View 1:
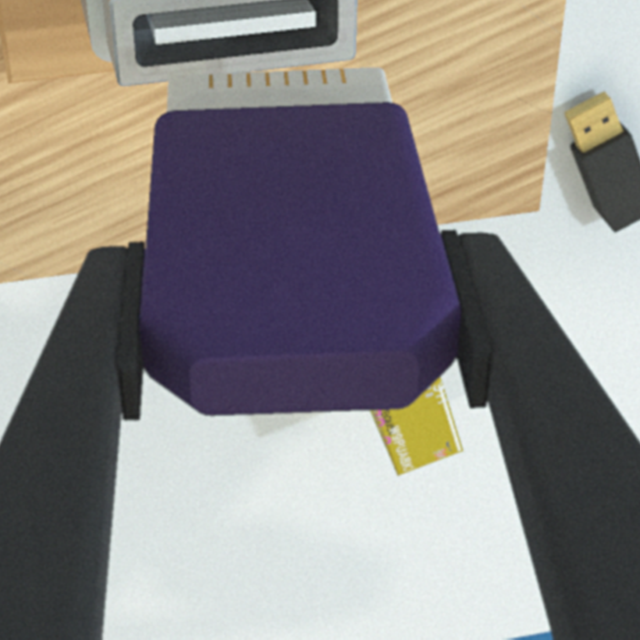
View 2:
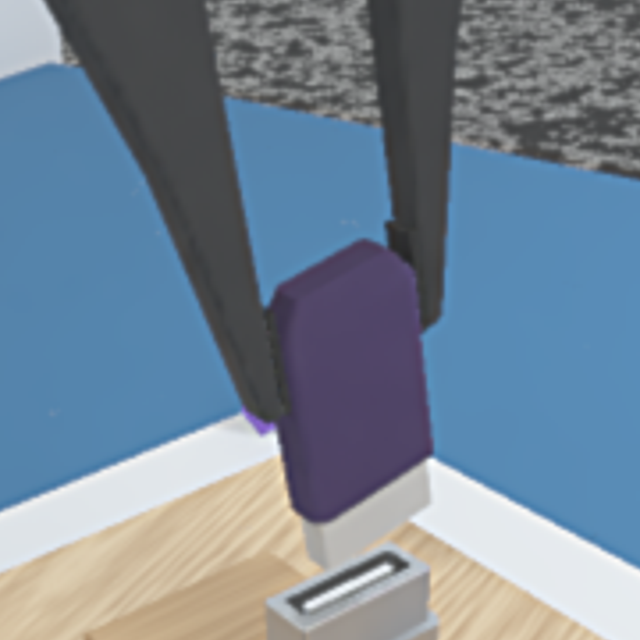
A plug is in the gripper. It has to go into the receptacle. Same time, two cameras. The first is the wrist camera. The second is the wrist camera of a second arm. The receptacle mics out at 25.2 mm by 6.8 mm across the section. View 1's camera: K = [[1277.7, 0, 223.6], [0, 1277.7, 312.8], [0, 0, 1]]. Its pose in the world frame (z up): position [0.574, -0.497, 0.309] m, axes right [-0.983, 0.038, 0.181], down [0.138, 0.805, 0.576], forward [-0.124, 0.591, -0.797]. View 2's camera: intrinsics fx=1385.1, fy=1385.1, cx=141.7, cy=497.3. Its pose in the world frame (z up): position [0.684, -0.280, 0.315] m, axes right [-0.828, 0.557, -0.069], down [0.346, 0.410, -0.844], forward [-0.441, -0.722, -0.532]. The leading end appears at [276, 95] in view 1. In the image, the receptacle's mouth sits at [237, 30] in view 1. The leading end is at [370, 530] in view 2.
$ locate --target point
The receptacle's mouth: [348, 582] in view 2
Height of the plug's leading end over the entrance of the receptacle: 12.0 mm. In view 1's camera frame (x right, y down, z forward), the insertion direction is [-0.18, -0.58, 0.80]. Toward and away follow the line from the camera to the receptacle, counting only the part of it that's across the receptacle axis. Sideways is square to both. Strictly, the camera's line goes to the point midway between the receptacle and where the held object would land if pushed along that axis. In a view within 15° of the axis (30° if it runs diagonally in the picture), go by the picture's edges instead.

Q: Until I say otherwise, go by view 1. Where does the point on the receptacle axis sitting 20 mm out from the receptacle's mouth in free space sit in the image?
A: [272, 104]

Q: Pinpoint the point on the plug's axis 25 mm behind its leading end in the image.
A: [287, 208]

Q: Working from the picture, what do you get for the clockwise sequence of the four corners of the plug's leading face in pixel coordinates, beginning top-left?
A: [167, 74], [384, 65], [382, 115], [171, 123]

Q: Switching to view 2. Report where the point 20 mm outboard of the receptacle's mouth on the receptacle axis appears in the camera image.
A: [350, 488]

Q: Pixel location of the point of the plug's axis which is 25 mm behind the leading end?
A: [353, 414]

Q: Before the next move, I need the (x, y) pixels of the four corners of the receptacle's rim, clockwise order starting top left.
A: [282, 600], [388, 549], [413, 565], [306, 618]

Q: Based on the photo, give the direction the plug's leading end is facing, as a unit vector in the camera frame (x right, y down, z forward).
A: [0.21, 0.77, 0.60]

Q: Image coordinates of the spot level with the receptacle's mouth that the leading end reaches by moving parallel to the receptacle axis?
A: [369, 586]

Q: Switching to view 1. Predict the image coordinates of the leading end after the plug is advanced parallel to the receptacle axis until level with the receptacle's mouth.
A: [255, 52]

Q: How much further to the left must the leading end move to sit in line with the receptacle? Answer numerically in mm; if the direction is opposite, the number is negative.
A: 1

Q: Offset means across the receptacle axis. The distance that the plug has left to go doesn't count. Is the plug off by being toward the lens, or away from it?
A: Away from the lens, 4 mm.

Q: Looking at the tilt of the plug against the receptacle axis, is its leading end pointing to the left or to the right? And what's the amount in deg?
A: Right, 9°
